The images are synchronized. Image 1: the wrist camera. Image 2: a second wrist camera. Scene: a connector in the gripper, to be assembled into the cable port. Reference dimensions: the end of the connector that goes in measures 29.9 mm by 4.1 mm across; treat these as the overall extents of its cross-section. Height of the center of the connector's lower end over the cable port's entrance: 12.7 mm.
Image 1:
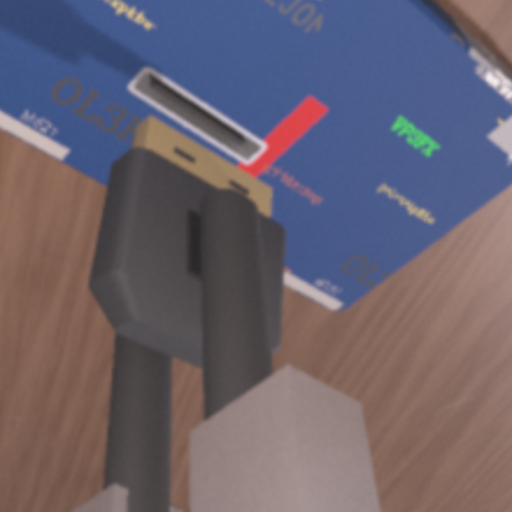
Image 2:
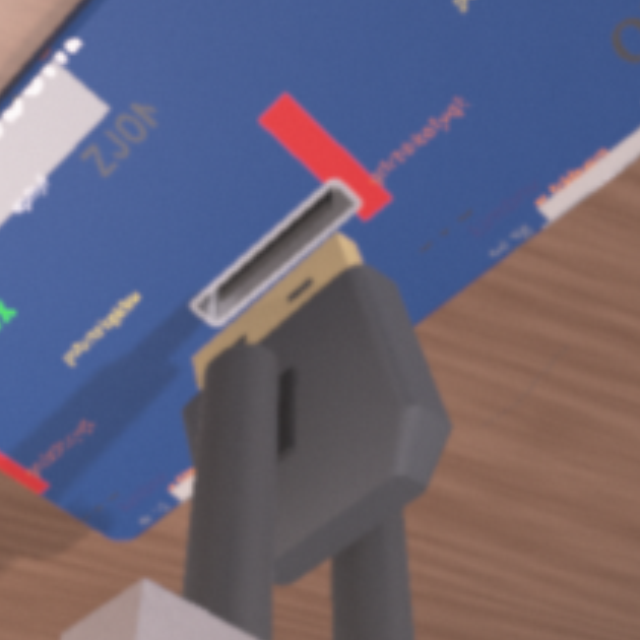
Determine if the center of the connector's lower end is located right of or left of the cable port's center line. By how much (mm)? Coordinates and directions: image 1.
0 mm

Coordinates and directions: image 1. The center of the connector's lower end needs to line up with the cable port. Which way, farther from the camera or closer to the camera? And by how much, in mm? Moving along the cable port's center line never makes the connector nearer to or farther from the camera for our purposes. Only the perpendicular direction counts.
0 mm

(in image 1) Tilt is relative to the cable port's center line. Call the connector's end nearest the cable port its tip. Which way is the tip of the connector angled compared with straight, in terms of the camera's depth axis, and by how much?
Toward the camera, 13°

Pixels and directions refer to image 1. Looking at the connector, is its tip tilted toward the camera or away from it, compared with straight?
toward

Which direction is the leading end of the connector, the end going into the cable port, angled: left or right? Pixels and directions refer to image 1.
right

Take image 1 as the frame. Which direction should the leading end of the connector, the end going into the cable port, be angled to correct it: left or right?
left

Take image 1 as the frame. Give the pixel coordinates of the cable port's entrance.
(200, 118)

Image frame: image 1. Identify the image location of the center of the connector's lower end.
(207, 157)

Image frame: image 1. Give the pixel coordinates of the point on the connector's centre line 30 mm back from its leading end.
(190, 297)

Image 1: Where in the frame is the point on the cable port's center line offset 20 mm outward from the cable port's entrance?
(211, 182)

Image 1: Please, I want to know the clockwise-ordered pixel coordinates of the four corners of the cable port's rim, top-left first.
(147, 70), (263, 146), (247, 161), (132, 87)

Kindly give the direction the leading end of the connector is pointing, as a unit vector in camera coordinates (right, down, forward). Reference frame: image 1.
[0.11, -0.85, 0.51]

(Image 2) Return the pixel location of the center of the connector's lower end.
(270, 301)

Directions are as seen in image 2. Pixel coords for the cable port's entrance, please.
(272, 256)

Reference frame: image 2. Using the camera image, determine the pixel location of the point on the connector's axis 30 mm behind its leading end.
(319, 468)

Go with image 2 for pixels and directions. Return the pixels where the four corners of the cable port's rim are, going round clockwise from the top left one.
(195, 305), (334, 183), (356, 203), (216, 322)

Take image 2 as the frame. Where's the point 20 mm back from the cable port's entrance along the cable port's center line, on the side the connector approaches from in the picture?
(270, 331)

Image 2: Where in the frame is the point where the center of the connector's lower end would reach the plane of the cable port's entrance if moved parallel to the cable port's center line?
(272, 255)

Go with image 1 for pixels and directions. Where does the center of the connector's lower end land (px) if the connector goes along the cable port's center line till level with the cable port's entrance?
(200, 117)
